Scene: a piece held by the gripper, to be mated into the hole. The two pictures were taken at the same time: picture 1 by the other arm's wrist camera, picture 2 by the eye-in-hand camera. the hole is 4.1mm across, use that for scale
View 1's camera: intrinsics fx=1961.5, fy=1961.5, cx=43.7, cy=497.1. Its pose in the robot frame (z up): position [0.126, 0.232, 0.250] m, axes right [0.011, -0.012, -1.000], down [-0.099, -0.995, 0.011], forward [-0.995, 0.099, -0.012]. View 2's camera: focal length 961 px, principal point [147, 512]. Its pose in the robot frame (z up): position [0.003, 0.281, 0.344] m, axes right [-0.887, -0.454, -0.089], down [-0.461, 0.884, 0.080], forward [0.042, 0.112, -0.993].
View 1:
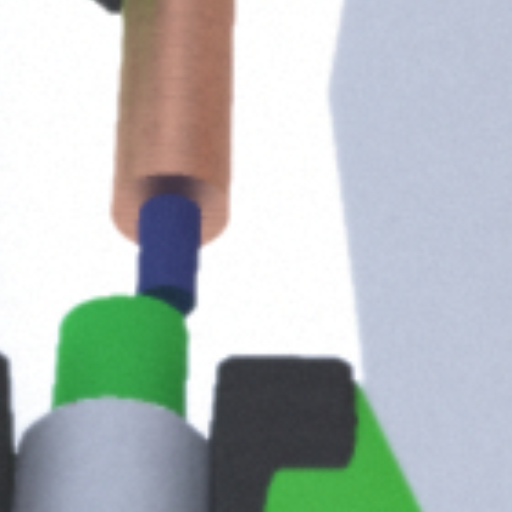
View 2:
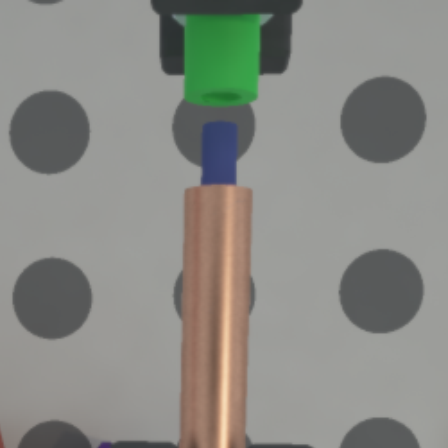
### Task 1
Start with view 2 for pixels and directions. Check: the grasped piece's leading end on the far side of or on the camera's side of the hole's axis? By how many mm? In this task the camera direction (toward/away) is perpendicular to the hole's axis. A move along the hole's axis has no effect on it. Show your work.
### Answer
View 2: tip at [219, 125], hole at [220, 97]
View 1: tip at [166, 304], hole at [123, 334]
Let g be the gap along the axis, d the offset away from view 2's camera, and s the offset to the right in view 2
s ≈ 0.0 mm
In view 2 it looks 2.6 mm out along the axis: 0.97 g + 0.23 d = 2.6
In view 1 it looks 2.2 mm across the axis (right is positive): 1.0 d + 0.02 s = 2.2
Solving: g = 2.2 mm, d = 2.2 mm
Answer: far side, 2.2 mm
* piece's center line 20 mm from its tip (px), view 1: [177, 42]
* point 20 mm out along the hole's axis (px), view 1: [142, 67]
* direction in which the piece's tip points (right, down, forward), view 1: [-0.07, 0.85, -0.52]
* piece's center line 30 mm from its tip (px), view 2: [213, 418]
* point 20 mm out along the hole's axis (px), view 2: [215, 302]
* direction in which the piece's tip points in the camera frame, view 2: [0.01, -0.99, -0.16]
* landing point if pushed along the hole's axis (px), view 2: [220, 102]
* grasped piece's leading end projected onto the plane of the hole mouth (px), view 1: [164, 336]
